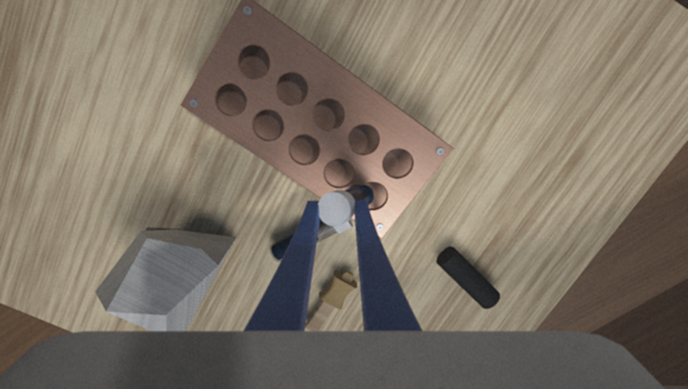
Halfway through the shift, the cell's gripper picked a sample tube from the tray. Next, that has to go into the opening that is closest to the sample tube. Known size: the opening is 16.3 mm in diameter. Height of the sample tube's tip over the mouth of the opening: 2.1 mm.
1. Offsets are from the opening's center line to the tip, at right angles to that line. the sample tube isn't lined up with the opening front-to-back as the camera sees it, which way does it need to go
back, away from the camera
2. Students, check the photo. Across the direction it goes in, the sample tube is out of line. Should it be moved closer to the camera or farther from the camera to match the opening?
Farther
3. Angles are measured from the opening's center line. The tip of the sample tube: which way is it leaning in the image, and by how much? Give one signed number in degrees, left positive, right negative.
-14°
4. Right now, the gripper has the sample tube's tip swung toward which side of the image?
Right
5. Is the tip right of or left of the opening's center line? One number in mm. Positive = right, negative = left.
-5
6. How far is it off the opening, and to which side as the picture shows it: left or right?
5 mm to the left
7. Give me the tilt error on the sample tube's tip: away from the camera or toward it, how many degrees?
Away from the camera, 15°
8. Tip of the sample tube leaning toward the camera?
No
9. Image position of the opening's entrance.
(372, 196)
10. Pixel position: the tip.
(363, 195)
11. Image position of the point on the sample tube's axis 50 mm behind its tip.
(336, 208)
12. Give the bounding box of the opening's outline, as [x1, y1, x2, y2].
[358, 182, 387, 209]
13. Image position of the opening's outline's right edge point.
(387, 193)
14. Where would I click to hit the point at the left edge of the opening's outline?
(358, 199)
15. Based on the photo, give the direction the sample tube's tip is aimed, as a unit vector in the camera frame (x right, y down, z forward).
[0.29, -0.11, 0.95]
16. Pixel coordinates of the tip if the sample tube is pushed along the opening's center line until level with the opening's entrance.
(363, 194)
